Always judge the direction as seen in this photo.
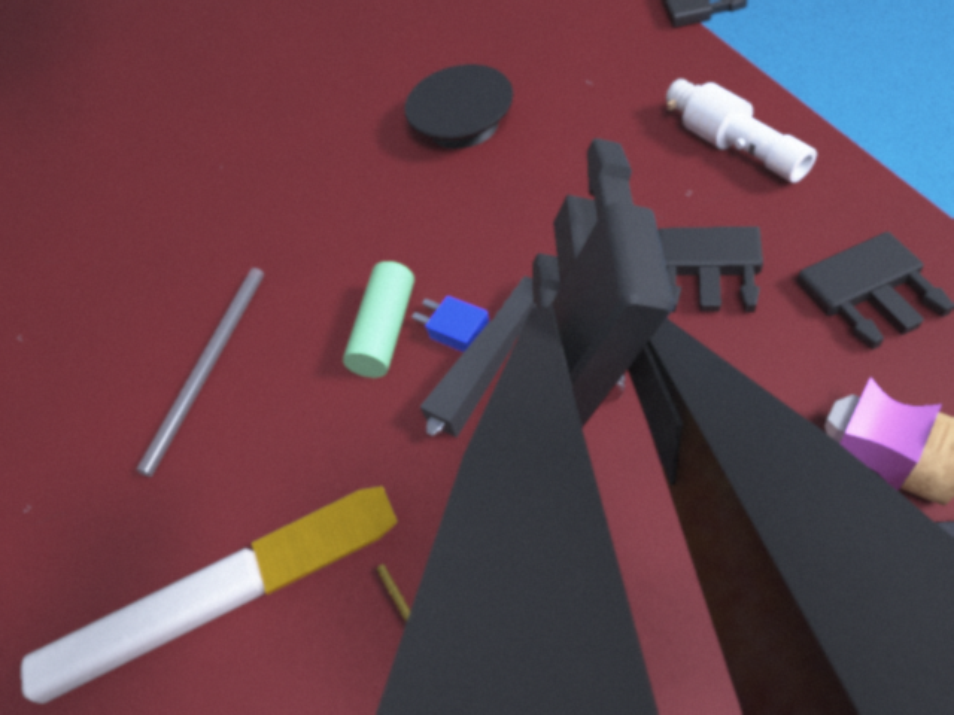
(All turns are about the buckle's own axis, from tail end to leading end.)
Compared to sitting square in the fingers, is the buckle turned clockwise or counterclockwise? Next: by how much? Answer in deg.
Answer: 17° clockwise
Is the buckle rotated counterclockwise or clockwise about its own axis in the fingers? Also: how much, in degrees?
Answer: 17° clockwise
